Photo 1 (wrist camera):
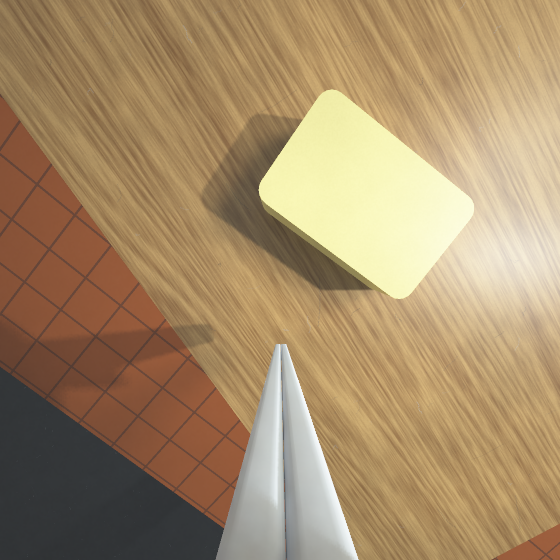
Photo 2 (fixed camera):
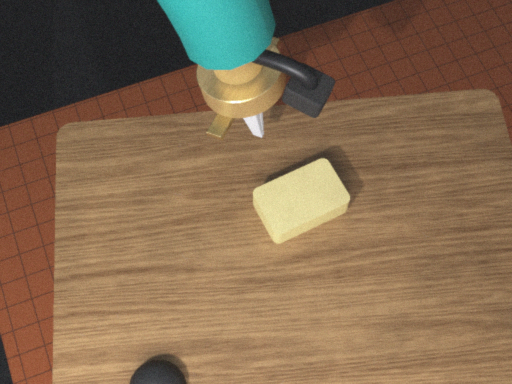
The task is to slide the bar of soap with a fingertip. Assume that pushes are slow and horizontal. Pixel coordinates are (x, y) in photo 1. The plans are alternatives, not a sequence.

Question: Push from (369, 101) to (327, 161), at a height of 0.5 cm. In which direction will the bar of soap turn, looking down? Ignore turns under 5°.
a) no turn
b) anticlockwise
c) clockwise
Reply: b

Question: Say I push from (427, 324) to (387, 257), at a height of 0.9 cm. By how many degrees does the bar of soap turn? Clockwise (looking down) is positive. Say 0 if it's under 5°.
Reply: 0

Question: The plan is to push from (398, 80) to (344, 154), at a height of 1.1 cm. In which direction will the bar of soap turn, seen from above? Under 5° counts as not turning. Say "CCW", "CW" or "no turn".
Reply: CCW

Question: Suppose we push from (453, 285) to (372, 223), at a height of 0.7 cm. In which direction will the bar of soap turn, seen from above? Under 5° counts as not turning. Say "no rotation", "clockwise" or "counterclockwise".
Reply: no rotation

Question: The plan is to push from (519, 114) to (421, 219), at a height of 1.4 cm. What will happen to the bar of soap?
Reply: It slides, and turns clockwise by about 20° (seen from above).

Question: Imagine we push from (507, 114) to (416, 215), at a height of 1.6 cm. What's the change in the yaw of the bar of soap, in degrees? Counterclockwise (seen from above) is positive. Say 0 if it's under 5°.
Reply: -20

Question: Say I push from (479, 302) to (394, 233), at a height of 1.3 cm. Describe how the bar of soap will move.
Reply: It slides along with almost no turn.

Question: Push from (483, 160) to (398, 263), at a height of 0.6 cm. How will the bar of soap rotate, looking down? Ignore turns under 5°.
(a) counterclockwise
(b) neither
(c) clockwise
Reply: c

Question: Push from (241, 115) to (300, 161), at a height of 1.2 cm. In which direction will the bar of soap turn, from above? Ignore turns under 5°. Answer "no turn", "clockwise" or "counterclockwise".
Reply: no turn

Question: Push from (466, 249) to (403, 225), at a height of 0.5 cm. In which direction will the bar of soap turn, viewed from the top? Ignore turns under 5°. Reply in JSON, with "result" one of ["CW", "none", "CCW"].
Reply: {"result": "none"}
